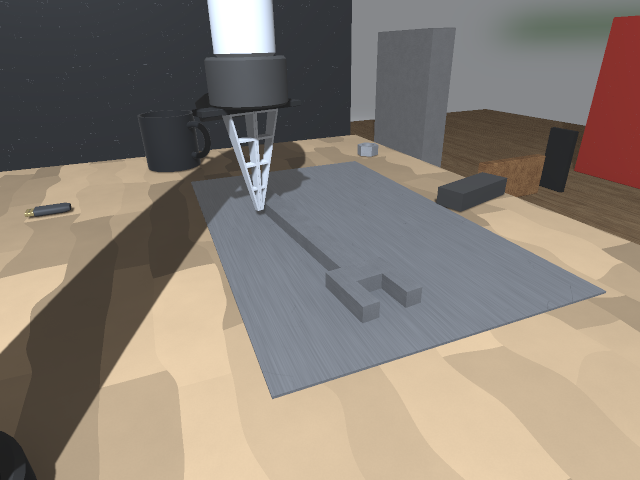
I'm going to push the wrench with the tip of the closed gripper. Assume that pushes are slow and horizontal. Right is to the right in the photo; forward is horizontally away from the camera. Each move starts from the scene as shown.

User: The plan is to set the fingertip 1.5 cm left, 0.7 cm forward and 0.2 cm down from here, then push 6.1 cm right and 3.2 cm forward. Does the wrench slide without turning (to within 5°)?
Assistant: No

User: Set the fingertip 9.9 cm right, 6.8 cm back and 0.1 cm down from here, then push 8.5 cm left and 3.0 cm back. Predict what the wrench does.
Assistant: It slides, and turns clockwise by about 20° (seen from above).

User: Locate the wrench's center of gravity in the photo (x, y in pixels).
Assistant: [312, 238]

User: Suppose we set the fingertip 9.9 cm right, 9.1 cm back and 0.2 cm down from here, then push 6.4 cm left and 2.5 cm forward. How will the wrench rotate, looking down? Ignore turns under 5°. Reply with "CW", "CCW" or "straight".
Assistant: straight

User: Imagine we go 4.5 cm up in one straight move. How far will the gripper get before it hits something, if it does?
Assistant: All the way

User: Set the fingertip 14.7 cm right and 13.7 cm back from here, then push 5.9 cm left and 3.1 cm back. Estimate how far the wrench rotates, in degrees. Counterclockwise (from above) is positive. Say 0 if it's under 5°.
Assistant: -17

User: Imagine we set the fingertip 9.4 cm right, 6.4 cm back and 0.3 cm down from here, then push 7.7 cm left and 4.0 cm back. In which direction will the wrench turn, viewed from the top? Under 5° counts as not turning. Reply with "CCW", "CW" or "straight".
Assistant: CW

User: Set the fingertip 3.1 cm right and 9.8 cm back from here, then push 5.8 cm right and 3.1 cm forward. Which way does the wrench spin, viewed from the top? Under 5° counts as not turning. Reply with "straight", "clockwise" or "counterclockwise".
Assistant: counterclockwise

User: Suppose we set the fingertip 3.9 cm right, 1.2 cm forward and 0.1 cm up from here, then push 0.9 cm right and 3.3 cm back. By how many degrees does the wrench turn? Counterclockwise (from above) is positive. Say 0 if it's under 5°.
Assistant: 0

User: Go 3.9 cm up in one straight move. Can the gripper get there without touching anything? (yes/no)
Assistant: yes
